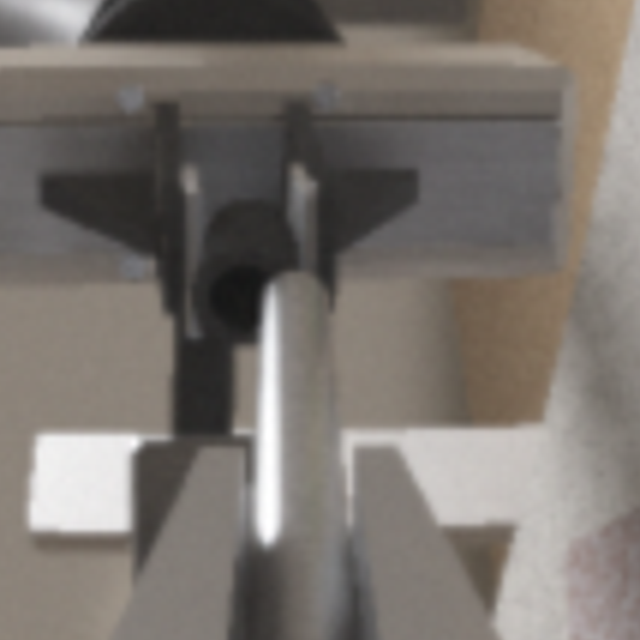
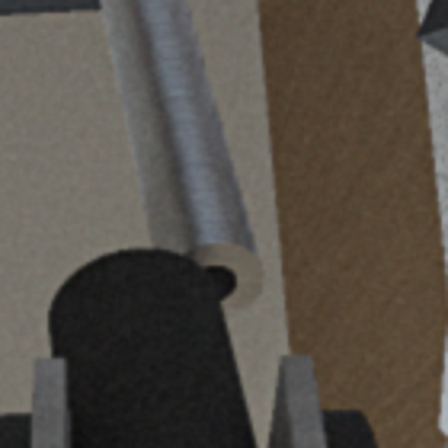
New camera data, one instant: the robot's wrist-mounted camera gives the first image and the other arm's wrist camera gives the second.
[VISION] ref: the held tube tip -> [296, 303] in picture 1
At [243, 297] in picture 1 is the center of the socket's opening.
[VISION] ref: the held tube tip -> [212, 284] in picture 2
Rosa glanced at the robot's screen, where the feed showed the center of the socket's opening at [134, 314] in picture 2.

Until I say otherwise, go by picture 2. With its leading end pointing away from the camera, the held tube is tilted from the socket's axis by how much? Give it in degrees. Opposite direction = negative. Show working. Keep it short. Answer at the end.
Leading end at [212, 284]
30 mm back along its center line: [159, 69]
If it were straight, that would be at [159, 69]
The difference has a component of 0.0 px closer to the camera
At about 9.75 px/mm, that's 0.0 / 9.75 = 0.0 mm
Its back end leans asin(0.0 / 30) = 0° that way
=> 0
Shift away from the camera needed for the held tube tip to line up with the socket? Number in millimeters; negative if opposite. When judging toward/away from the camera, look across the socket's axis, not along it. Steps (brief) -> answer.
Picture 2: leading end at [212, 284], socket at [134, 314]
Picture 1: leading end at [296, 303], socket at [243, 297]
Let g be the gap along the axis, d the offset away from picture 2's camera, and s the offset to the right in picture 2
s ≈ 6.4 mm
In picture 2 it looks 1.1 mm out along the axis: 0.67 g - 0.74 d + 0.04 s = 1.1
In picture 1 it looks 0.0 mm out along the axis: 0.29 g - 0.95 d + 0.09 s = 0.0
Solving: g = 2.9 mm, d = 1.5 mm
=> -1.5
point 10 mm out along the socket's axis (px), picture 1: [241, 322]
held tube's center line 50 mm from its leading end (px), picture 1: [299, 469]
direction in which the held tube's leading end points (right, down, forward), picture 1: [-0.01, -0.24, 0.97]
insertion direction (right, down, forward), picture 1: [-0.01, -0.24, 0.97]
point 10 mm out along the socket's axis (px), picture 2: [118, 231]
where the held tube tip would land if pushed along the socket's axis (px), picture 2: [219, 310]
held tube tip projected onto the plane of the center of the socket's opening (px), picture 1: [295, 296]
